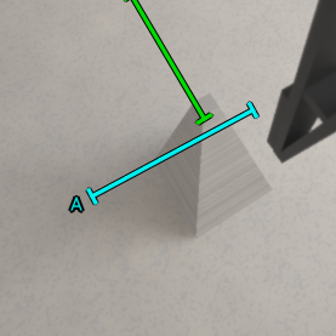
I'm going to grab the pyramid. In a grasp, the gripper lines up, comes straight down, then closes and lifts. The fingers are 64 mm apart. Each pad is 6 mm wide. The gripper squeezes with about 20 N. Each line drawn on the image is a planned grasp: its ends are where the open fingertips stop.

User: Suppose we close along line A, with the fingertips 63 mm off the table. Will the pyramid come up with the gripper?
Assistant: Yes.
